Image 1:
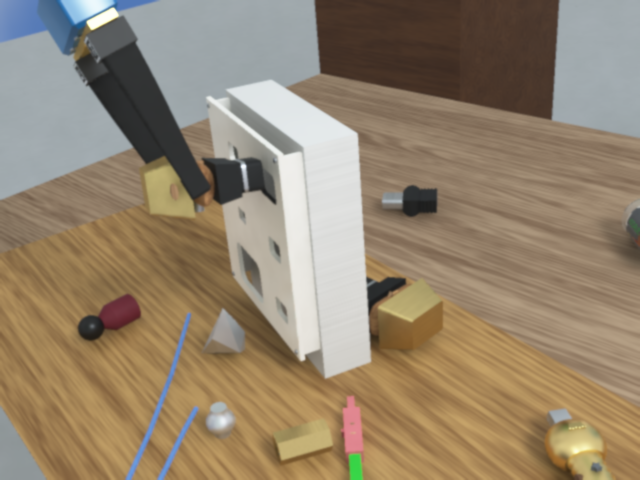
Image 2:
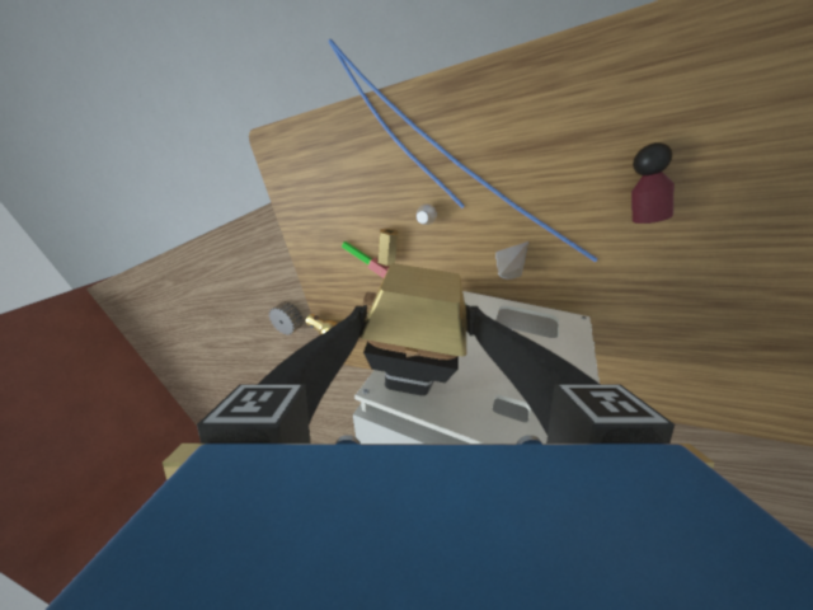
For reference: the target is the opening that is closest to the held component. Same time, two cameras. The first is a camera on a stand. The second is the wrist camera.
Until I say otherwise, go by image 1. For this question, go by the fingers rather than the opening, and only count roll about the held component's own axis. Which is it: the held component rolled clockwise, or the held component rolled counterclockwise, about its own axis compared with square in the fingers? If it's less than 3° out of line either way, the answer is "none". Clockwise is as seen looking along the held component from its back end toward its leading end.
Clockwise

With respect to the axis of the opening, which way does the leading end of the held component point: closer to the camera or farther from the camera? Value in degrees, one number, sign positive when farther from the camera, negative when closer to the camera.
-5

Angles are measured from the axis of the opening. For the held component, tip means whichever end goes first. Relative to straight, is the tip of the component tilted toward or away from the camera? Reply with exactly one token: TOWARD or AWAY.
TOWARD

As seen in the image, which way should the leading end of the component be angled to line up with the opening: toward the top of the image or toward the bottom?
top

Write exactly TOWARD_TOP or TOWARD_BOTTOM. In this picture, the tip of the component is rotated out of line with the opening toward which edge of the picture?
TOWARD_BOTTOM

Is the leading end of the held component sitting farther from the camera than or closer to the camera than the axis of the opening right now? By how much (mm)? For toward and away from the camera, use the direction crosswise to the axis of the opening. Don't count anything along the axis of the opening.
4 mm closer

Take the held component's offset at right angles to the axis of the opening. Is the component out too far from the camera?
No

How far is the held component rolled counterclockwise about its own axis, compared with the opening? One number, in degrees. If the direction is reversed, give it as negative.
16

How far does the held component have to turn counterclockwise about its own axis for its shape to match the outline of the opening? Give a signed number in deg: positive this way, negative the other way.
-16
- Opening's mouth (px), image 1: (266, 184)
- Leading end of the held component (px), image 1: (258, 173)
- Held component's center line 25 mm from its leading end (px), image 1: (224, 178)
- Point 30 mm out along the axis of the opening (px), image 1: (227, 194)
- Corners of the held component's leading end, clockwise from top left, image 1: (252, 157), (261, 160), (265, 189), (256, 185)
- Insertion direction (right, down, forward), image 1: [0.90, -0.27, 0.35]
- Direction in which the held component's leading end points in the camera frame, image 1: [0.95, -0.17, 0.27]
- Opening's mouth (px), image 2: (412, 376)
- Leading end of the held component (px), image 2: (408, 380)
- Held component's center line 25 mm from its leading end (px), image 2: (411, 355)
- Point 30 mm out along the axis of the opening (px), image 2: (413, 343)
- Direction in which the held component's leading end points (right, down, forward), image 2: [-0.09, 0.79, 0.60]
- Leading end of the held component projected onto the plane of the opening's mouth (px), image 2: (407, 385)
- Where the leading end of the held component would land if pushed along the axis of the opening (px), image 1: (265, 171)

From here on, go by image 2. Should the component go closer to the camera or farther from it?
Farther

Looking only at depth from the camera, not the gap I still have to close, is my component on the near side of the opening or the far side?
It's on the near side.
